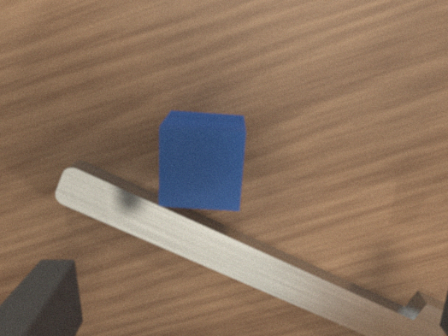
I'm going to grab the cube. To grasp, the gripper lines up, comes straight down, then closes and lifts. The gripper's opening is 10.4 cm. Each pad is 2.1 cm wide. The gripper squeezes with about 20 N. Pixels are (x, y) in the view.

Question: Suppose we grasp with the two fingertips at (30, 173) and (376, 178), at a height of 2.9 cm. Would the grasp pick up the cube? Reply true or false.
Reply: false
